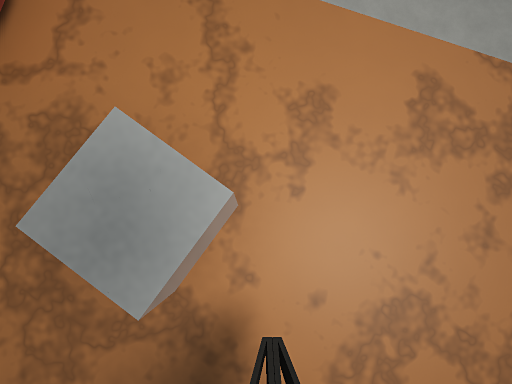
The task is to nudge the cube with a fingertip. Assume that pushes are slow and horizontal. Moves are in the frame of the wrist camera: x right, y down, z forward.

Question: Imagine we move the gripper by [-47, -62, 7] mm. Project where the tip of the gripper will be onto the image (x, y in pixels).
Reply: [154, 184]

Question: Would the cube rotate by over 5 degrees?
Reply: Yes.
